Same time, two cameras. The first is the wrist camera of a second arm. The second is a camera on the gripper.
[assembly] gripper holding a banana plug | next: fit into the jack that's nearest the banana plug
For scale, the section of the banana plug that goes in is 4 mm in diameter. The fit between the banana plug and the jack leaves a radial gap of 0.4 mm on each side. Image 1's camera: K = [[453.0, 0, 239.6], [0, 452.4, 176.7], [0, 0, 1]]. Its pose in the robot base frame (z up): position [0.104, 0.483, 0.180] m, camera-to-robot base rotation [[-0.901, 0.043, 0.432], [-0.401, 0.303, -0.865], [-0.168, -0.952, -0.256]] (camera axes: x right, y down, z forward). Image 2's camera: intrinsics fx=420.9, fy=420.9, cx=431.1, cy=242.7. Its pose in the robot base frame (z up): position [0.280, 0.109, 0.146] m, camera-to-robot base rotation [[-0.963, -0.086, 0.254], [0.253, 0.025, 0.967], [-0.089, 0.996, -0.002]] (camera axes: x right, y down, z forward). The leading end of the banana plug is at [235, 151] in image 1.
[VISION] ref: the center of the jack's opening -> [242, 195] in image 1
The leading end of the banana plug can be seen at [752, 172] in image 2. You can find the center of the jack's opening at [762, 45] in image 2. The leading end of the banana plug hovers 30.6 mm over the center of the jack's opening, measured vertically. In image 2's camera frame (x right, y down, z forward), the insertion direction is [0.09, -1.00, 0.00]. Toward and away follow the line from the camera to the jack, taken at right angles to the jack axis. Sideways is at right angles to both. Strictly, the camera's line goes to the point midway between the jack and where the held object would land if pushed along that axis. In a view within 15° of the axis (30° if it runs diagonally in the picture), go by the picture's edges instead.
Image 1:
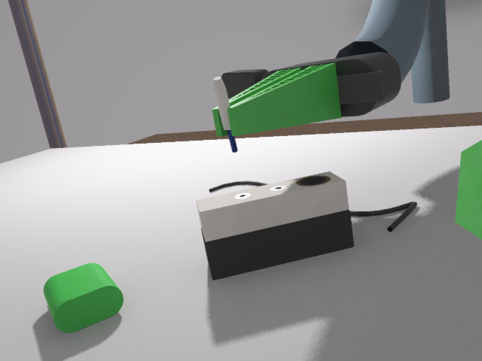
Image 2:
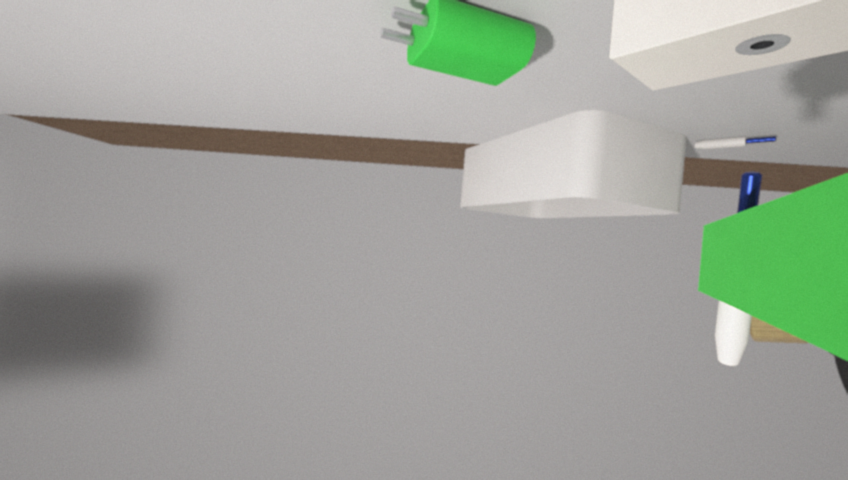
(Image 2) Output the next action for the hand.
Tilt the banana plug's rear end 18.3 degrees toward the viewer, pivoting on its tip. Then push it straight in.
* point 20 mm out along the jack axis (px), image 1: [237, 167]
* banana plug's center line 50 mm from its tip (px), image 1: [217, 79]
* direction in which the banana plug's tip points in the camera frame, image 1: [0.20, 0.82, 0.54]
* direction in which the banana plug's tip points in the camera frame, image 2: [-0.08, -0.96, -0.27]
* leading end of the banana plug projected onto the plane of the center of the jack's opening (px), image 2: [763, 45]
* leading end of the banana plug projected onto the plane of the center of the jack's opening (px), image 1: [243, 195]
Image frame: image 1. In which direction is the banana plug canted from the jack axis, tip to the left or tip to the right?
right
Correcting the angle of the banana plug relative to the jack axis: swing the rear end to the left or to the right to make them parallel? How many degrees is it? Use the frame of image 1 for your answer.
right, 3.2 degrees
